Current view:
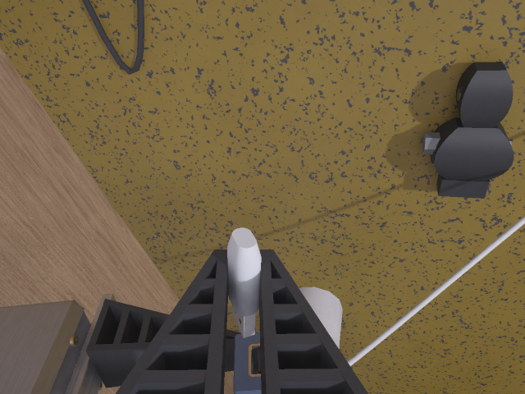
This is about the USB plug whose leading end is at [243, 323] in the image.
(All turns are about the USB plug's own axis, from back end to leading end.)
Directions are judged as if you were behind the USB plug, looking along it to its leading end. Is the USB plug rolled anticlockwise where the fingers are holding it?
yes
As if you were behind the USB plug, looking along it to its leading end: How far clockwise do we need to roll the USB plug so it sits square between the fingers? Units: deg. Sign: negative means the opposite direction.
21
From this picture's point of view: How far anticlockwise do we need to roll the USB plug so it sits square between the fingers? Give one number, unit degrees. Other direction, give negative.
-21
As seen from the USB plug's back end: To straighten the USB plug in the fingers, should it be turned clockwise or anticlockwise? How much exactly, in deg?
clockwise, 21°
